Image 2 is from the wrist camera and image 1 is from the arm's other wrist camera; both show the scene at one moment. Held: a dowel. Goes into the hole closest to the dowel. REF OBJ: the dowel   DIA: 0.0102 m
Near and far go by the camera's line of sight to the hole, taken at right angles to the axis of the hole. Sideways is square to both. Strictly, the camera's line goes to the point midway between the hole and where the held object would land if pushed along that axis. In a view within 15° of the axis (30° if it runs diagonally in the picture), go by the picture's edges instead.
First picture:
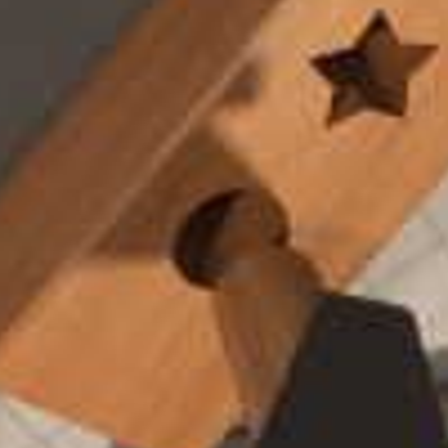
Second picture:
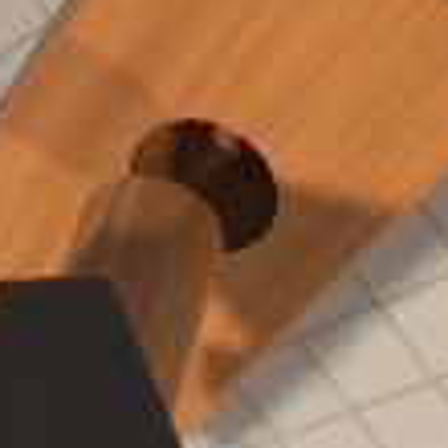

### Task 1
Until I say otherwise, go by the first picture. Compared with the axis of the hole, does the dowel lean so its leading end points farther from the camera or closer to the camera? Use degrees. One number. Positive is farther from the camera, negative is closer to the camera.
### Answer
9
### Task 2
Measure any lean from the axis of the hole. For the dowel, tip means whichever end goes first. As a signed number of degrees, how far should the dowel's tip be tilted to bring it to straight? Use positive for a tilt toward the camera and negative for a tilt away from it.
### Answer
+9°
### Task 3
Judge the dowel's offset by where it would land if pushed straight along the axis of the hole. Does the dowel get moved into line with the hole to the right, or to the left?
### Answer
left
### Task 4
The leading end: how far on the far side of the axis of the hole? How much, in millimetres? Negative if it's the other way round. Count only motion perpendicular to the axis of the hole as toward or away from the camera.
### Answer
1.2
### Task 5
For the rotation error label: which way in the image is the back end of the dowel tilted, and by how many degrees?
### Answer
Left, 4°
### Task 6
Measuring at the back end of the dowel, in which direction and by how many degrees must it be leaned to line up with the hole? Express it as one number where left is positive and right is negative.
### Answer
-4°
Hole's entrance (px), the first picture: (231, 240)
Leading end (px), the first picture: (268, 296)
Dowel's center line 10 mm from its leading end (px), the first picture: (291, 359)
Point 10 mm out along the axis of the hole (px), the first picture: (265, 306)
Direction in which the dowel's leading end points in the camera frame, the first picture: [-0.26, -0.33, 0.91]
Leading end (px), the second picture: (151, 233)
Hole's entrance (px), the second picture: (203, 187)
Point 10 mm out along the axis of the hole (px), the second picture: (154, 265)
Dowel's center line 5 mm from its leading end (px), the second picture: (134, 281)
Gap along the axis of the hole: 7.6 mm
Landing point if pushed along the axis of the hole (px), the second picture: (188, 175)
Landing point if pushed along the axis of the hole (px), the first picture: (242, 246)
